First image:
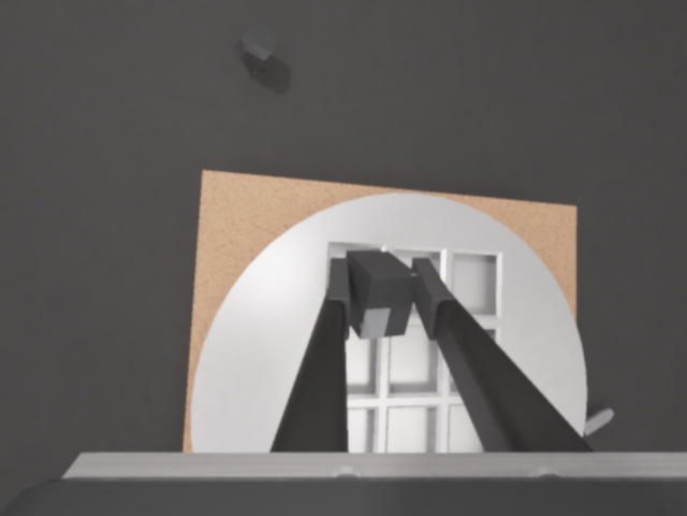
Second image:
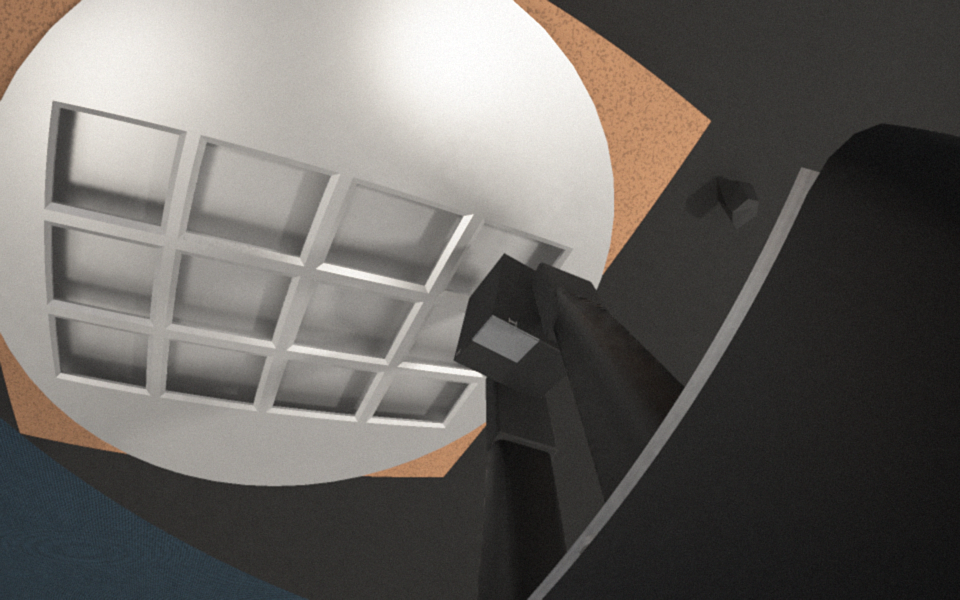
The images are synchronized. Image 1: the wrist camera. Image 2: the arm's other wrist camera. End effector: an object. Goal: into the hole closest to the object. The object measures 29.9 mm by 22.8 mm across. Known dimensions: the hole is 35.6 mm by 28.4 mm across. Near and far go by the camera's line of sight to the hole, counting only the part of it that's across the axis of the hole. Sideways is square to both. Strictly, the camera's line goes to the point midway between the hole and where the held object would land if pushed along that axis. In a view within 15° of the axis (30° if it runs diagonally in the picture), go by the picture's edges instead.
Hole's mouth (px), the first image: (355, 279)
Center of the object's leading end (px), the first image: (362, 278)
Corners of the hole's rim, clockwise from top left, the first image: (331, 245), (382, 248), (379, 313), (327, 312)
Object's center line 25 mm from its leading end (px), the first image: (385, 303)
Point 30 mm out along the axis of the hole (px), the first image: (371, 281)
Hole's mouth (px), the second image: (507, 271)
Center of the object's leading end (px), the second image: (525, 297)
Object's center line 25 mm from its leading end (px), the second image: (518, 352)
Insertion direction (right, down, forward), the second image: [-0.31, -0.64, 0.70]
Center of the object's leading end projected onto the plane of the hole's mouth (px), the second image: (510, 272)
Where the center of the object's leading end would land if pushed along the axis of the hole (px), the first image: (355, 277)

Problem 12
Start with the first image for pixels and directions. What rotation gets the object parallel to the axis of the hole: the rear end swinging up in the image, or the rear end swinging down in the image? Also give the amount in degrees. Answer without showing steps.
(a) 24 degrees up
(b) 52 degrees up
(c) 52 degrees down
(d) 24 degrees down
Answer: a

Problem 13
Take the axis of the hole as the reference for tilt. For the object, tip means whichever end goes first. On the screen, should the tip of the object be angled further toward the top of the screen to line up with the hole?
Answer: No

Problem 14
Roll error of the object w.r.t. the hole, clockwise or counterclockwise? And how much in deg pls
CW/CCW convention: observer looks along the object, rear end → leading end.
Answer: 0 degrees

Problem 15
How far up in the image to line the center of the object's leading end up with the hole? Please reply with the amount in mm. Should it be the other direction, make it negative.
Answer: -1

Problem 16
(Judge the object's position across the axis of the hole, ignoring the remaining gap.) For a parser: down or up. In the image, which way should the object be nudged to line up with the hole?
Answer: down

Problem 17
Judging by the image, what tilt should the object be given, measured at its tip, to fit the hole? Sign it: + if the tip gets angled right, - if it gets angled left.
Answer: 11°

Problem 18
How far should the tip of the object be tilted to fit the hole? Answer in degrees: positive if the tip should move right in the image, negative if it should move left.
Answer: +11°

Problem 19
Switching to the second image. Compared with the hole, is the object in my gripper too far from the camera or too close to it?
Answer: It's too far from the camera.
